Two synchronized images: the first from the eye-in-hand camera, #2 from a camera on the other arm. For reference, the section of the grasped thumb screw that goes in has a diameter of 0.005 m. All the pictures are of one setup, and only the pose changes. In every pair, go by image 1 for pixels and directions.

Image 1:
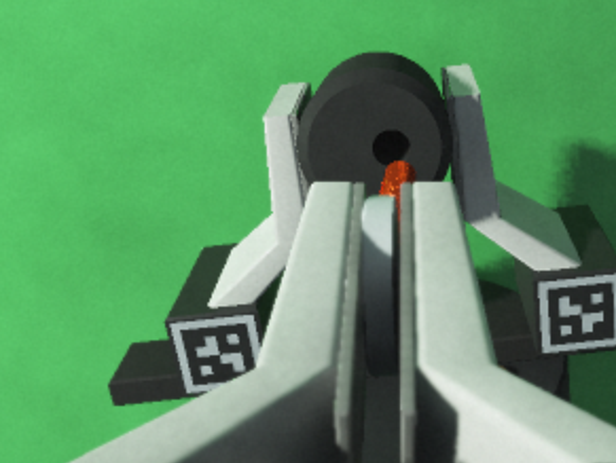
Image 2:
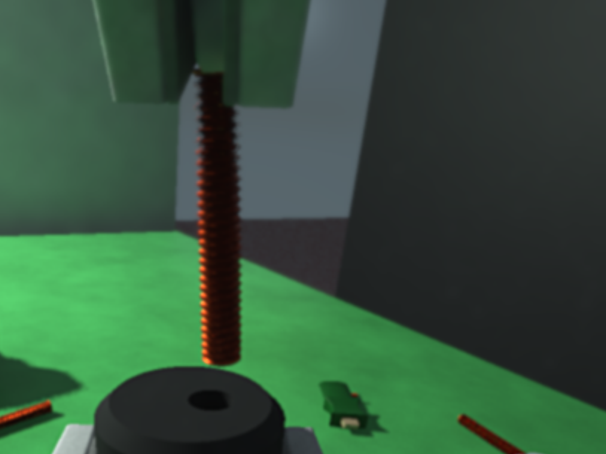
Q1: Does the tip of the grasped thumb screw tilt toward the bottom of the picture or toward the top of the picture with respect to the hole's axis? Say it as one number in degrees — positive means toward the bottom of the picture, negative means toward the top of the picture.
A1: -2
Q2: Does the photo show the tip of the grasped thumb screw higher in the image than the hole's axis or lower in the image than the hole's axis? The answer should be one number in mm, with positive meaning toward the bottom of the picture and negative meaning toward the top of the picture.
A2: 3

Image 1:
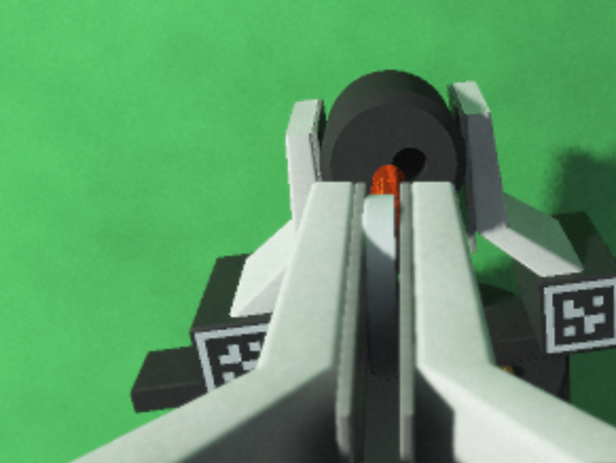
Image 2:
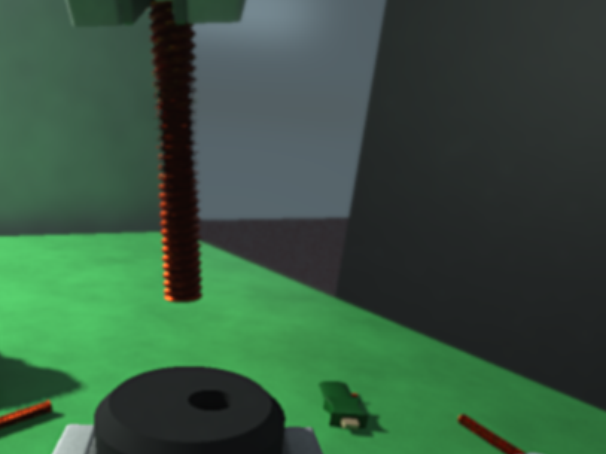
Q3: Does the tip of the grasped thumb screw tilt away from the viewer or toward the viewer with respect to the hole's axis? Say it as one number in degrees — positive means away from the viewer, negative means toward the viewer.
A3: 0
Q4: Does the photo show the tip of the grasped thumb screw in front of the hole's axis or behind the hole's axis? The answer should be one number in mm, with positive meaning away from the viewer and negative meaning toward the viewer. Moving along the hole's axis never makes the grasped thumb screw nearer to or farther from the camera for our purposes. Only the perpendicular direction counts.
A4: -2

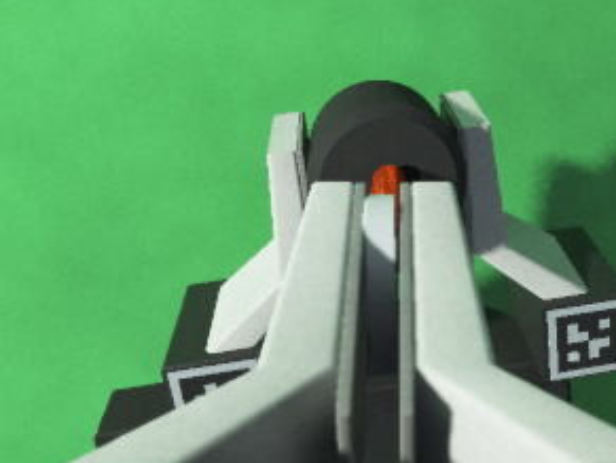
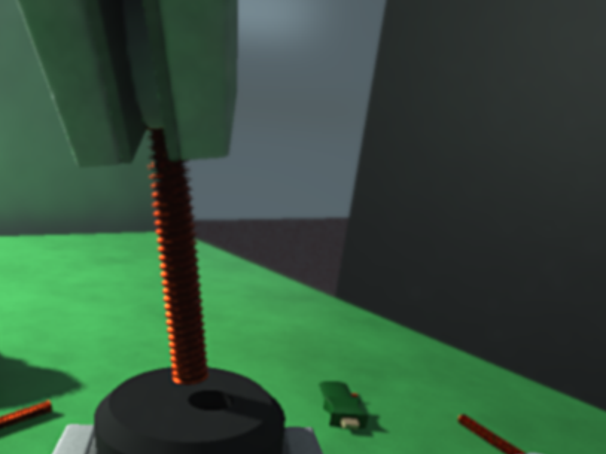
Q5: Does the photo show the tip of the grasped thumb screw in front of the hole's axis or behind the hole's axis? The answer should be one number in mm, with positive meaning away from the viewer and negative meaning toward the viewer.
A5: -2

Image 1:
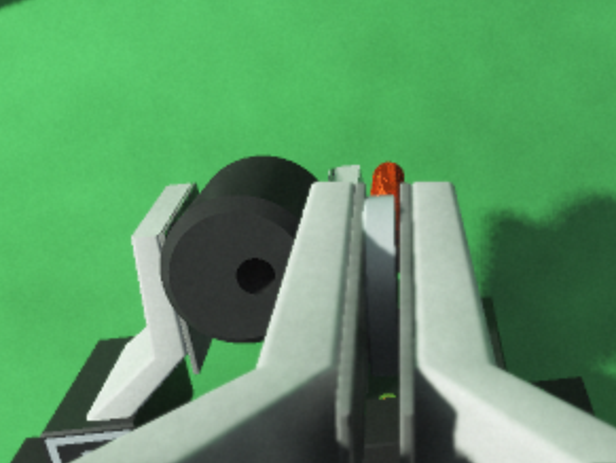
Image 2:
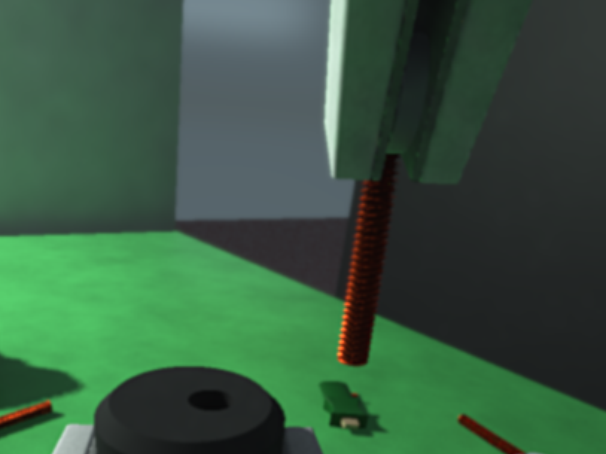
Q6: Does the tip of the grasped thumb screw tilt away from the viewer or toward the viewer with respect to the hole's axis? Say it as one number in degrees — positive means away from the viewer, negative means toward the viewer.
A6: 0
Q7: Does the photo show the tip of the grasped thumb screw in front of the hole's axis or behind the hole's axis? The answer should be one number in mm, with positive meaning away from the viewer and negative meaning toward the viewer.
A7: -22
